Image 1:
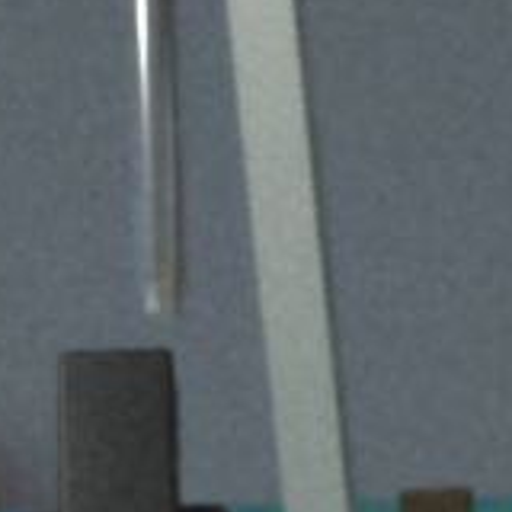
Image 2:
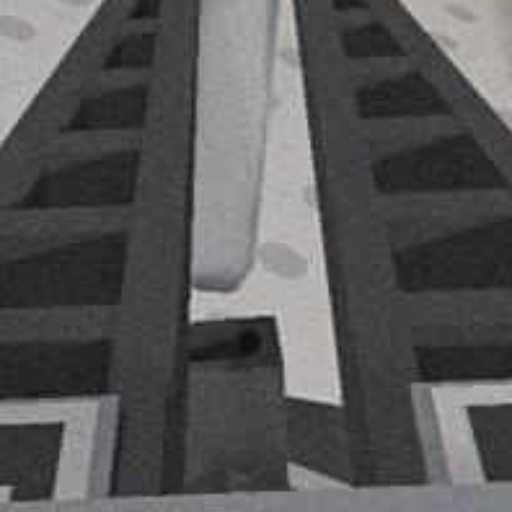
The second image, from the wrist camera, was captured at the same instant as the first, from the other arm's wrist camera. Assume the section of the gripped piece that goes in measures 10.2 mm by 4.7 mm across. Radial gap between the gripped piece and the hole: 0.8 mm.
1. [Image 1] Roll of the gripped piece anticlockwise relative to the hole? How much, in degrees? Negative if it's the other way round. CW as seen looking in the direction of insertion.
-5
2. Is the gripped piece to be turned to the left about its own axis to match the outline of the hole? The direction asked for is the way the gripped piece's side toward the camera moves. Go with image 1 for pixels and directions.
No
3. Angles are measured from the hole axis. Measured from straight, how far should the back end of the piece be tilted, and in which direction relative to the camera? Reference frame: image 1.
7°, away from the camera
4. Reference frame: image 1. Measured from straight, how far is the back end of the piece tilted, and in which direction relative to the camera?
7°, toward the camera
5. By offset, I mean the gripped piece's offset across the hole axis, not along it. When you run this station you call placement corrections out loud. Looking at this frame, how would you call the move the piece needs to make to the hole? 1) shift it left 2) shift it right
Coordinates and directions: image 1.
1
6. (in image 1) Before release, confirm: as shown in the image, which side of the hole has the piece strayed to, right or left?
Right
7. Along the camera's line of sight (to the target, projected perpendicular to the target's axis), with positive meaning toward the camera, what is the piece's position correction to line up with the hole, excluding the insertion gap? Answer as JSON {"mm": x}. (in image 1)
{"mm": -0.7}
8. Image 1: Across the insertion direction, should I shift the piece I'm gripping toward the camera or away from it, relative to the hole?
I should shift it away from the camera.
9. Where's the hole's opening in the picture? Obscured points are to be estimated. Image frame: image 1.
(120,373)
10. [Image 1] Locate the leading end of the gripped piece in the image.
(164,317)
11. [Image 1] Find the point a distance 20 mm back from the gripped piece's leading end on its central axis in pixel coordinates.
(157,125)
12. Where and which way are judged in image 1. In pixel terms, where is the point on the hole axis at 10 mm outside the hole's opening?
(118,279)
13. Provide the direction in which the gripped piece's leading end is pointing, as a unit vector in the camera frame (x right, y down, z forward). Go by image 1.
[0.03, 0.99, -0.11]
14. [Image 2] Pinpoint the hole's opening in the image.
(216,344)
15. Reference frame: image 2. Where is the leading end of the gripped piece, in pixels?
(214,286)
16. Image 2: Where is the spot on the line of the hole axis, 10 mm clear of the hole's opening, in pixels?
(212,277)
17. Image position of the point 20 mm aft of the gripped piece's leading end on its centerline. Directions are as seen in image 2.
(226,149)
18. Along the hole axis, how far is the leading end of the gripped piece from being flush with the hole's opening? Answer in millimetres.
5.6 mm
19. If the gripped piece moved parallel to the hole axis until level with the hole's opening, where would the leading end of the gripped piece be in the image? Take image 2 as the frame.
(217,322)
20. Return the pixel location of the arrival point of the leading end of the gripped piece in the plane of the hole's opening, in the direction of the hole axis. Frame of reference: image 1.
(165,370)
